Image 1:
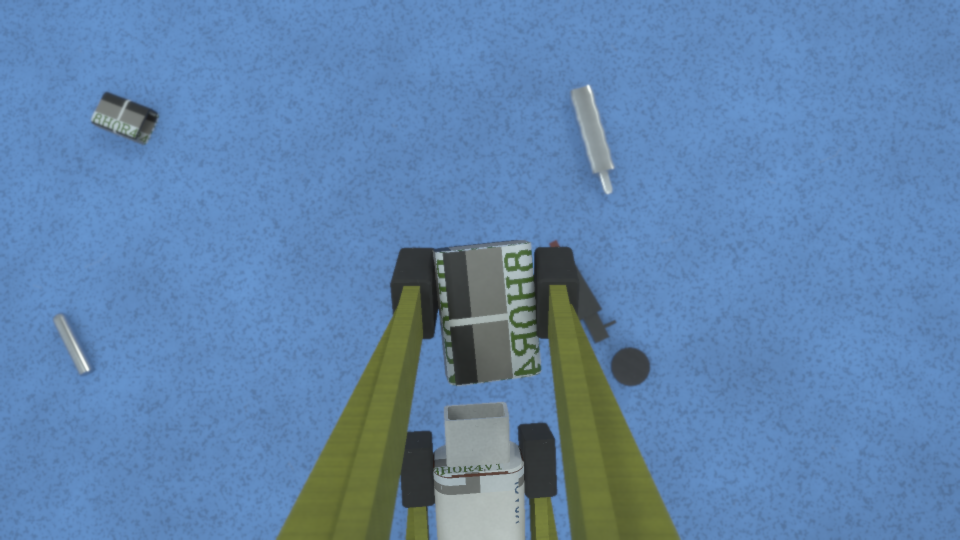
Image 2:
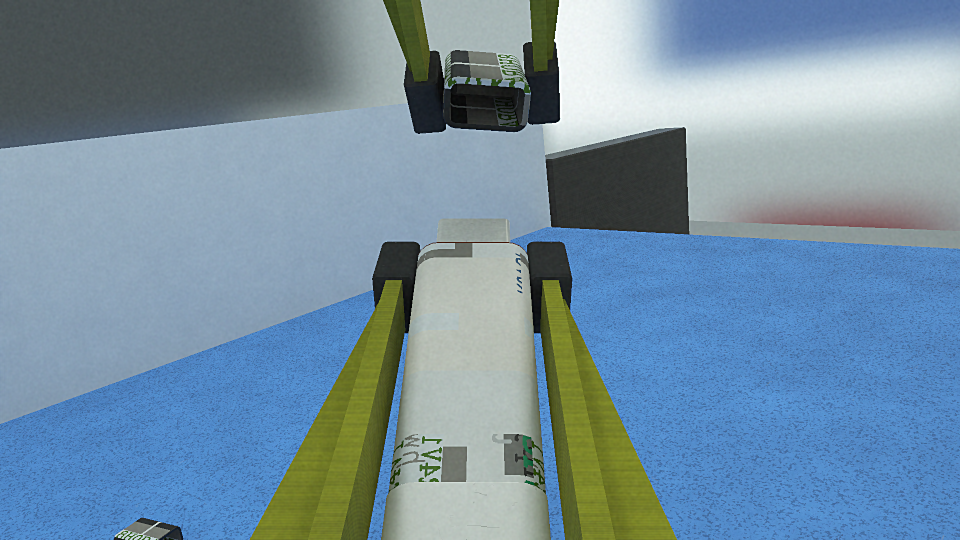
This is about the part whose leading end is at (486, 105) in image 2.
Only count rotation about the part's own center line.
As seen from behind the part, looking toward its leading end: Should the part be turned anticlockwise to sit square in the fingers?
No
